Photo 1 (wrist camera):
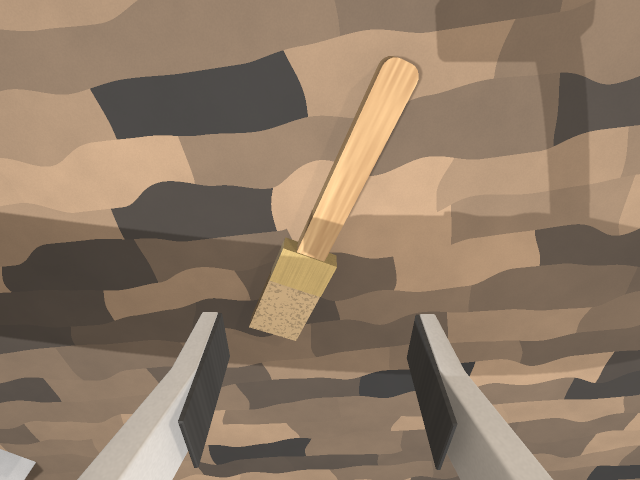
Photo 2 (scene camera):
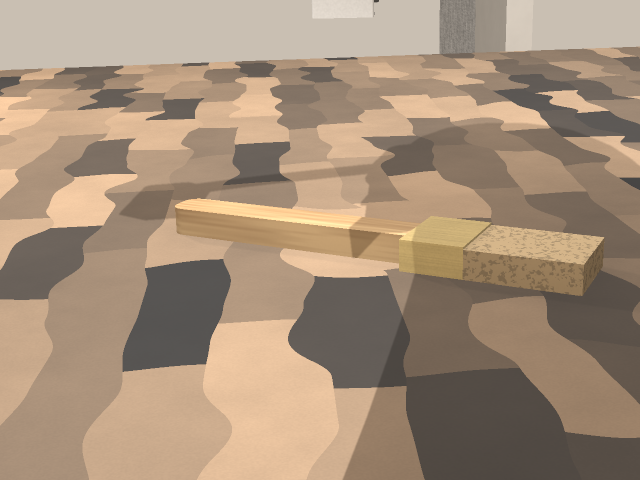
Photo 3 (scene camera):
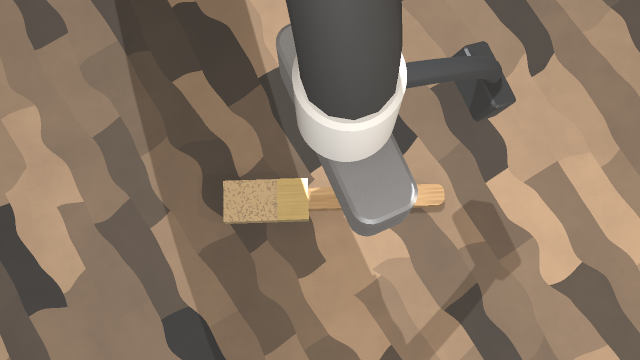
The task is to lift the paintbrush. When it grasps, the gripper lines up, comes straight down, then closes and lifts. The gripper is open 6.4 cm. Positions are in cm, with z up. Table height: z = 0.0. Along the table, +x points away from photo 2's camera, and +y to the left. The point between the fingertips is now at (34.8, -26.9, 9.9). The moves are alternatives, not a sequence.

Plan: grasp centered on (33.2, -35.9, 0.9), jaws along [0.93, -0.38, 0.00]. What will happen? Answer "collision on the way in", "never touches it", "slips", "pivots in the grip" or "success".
collision on the way in

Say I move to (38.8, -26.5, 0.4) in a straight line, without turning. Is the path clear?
No.

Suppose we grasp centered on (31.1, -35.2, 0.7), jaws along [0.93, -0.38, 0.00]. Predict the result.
It's held firmly, and lifts cleanly.

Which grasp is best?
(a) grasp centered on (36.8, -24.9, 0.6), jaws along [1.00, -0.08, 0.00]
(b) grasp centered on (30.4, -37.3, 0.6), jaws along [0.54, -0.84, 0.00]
(a)

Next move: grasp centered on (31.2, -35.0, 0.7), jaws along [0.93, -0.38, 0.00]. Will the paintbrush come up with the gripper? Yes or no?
Yes

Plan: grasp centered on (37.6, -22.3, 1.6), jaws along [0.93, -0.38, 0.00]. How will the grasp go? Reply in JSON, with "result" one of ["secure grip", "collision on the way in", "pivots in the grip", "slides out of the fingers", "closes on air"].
{"result": "closes on air"}

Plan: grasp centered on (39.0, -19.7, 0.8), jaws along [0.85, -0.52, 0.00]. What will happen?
It's held firmly, and lifts cleanly.
